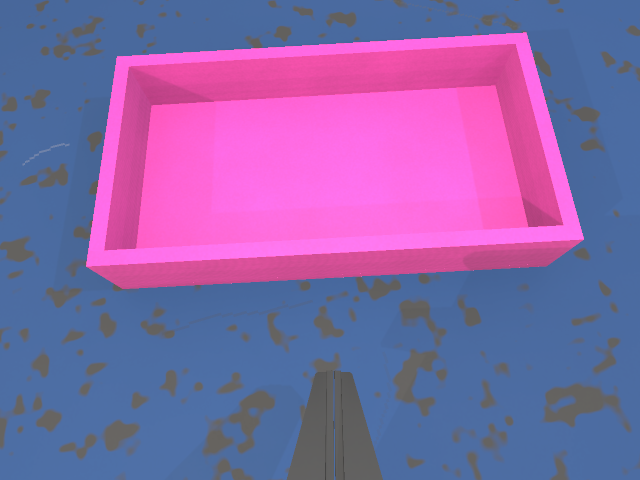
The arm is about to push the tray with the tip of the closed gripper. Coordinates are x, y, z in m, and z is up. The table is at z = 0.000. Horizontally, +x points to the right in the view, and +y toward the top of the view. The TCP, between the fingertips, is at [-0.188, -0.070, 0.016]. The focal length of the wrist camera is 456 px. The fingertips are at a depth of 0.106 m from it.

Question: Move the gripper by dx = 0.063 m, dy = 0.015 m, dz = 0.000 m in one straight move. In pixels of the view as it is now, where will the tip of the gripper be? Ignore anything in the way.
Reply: [594, 315]

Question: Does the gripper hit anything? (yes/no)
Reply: no
